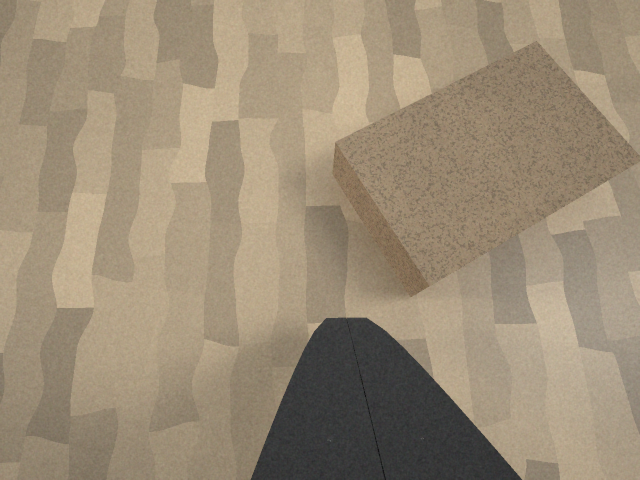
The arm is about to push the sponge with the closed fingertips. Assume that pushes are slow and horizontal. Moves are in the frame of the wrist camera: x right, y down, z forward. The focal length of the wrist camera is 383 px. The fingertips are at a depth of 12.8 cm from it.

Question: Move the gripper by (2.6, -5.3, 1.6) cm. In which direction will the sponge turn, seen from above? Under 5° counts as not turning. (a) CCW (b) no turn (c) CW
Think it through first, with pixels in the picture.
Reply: The push goes from (345, 325) to (411, 173).
In the picture, it goes mostly up.
The center of mass is at (474, 167). Projected to the push's height, it's at (481, 158).
The push's line passes left of the center of mass.
Pushing up, left of the center of mass, turns it clockwise.
Answer: c

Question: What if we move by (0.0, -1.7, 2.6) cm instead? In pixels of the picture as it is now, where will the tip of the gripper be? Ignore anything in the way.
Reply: (341, 268)
